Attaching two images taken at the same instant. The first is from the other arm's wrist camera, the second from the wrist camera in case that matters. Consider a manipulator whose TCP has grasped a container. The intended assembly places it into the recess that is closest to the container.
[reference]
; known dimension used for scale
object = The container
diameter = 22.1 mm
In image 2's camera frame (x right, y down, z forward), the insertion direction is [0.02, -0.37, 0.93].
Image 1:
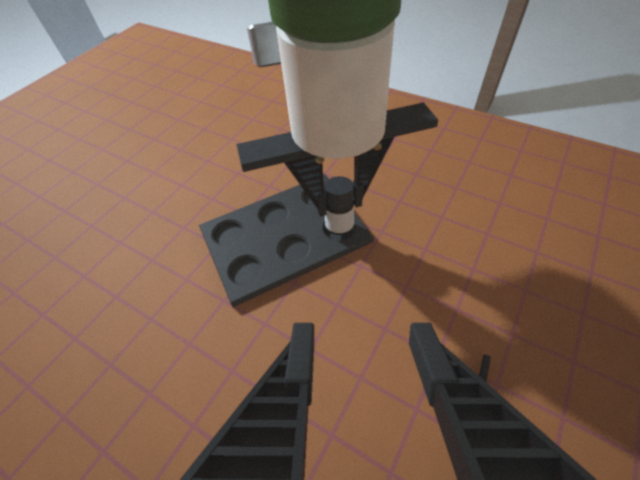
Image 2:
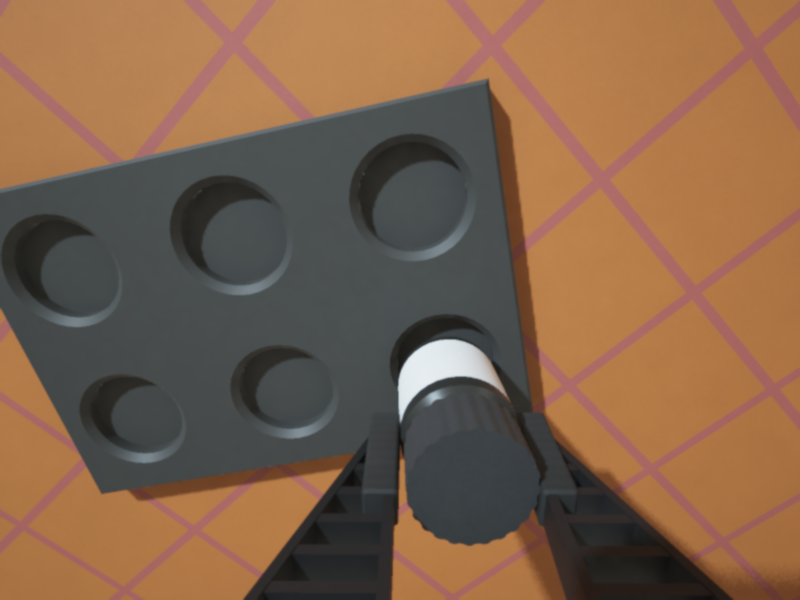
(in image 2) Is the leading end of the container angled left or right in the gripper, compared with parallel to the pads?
left
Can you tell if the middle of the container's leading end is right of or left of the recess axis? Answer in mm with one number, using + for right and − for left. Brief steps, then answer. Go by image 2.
Leading end at (445, 377), recess at (445, 365)
Gap along the axis ≈ 3.1 mm
Pushed straight in, it lands at (444, 371)
Its miss has a component of 1.5 px left
Scale that way ≈ 4.18 px/mm
Offset = 1.5 / 4.18 = 0.4 mm
=> -0.4
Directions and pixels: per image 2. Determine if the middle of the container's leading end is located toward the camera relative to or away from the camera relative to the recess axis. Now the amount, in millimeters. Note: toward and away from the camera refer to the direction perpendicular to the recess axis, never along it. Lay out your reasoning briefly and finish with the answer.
Image 2: leading end at (445, 377), recess at (445, 365)
Image 1: leading end at (339, 226), recess at (339, 227)
Let g be the gap along the axis, d the offset away from image 2's camera, and s the offset to the right in image 2
s ≈ -0.4 mm
In image 2 it looks 2.9 mm out along the axis: 0.49 g + 0.87 d = 2.9
In image 1 it looks 0.6 mm out along the axis: 0.62 g - 0.71 d + 0.33 s = 0.6
Solving: g = 3.0 mm, d = 1.6 mm
=> 1.6 mm away
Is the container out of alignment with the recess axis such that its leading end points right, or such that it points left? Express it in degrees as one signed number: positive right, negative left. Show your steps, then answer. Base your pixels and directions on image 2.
Leading end at (445, 377)
30 mm back along its center line: (463, 448)
If it were straight, that would be at (457, 463)
The difference has a component of 8.0 px right
At about 5.63 px/mm, that's 8.0 / 5.63 = 1.4 mm
Its back end leans asin(1.4 / 30) = 3° that way, so its leading end points left
=> -3
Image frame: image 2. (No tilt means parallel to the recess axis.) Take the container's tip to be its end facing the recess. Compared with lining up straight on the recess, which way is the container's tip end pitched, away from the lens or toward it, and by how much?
Away from the lens, 6°
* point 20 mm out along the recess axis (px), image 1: (338, 211)
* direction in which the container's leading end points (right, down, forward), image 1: [0.05, 0.68, 0.73]
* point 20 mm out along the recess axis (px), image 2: (452, 413)
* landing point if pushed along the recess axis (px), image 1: (339, 229)
